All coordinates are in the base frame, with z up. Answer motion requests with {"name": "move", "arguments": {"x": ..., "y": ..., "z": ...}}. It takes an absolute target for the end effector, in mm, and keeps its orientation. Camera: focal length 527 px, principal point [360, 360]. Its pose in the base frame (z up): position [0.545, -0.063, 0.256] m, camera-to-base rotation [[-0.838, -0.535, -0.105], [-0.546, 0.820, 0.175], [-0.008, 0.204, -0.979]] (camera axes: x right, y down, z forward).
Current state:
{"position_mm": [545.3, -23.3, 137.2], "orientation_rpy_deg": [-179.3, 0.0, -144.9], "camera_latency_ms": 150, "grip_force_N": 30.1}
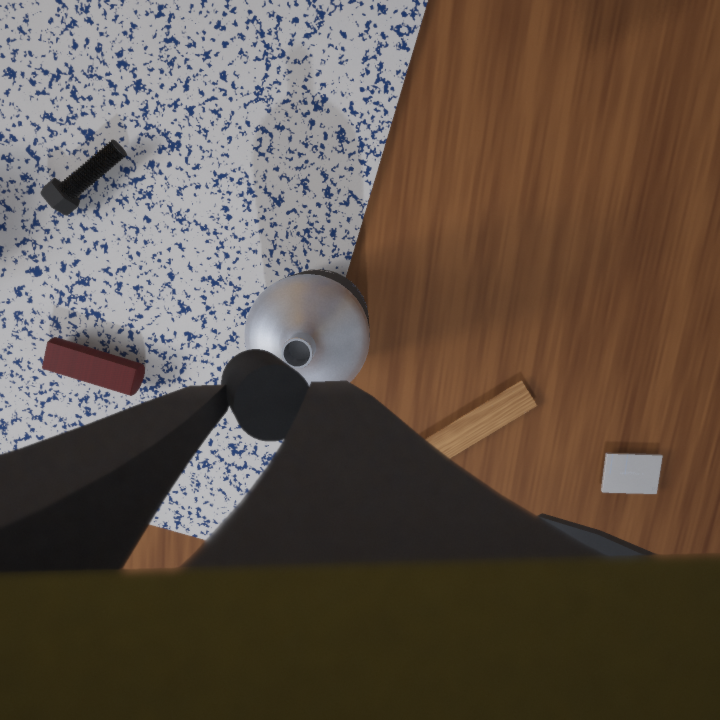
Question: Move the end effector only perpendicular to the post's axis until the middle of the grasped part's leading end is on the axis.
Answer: {"name": "move", "arguments": {"x": 540.2, "y": -21.3, "z": 137.2}}

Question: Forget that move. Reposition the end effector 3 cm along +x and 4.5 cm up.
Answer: {"name": "move", "arguments": {"x": 575.3, "y": -23.3, "z": 182.2}}

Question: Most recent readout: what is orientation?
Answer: [-179.3, 0.0, -144.9]
